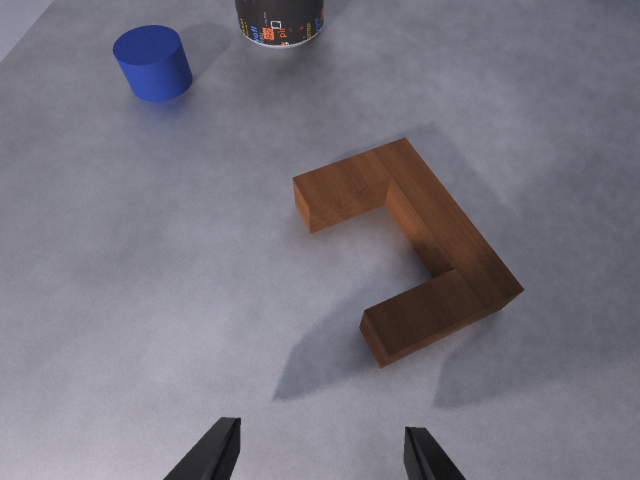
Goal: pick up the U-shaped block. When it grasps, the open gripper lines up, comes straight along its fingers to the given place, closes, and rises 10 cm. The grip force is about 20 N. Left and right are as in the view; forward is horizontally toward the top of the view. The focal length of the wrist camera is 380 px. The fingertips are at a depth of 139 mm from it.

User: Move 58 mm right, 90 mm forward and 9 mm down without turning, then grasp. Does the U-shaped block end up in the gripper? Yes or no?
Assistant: Yes
